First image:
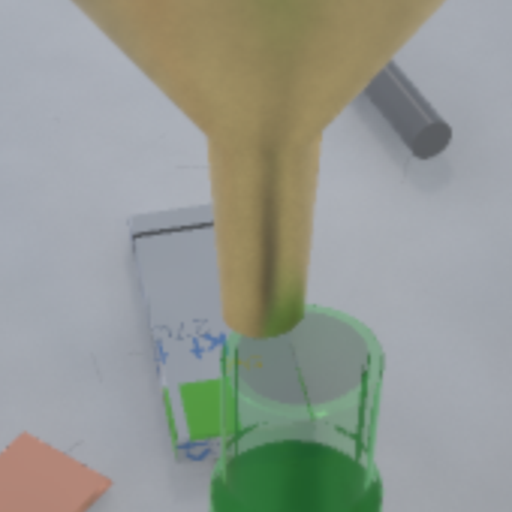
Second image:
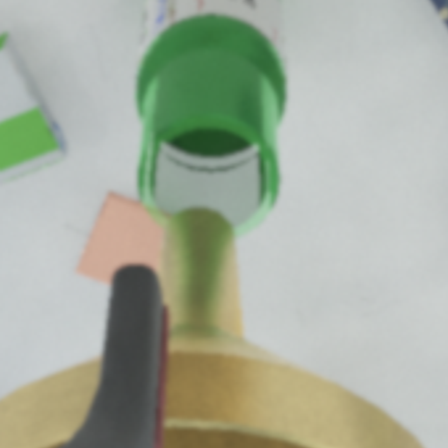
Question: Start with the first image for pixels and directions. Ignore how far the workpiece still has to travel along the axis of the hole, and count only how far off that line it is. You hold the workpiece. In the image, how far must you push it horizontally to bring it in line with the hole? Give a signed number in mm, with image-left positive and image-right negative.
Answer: -5.4 mm
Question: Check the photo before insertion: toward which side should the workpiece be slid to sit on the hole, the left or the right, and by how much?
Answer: The right, 5.4 mm
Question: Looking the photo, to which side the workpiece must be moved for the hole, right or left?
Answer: Right
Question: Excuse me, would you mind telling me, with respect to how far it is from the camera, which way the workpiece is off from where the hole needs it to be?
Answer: Too far from the camera
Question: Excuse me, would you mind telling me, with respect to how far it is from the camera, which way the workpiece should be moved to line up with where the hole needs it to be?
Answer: Nearer the camera
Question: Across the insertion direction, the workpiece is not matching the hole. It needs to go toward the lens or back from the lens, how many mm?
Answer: Toward the lens, 2.3 mm.
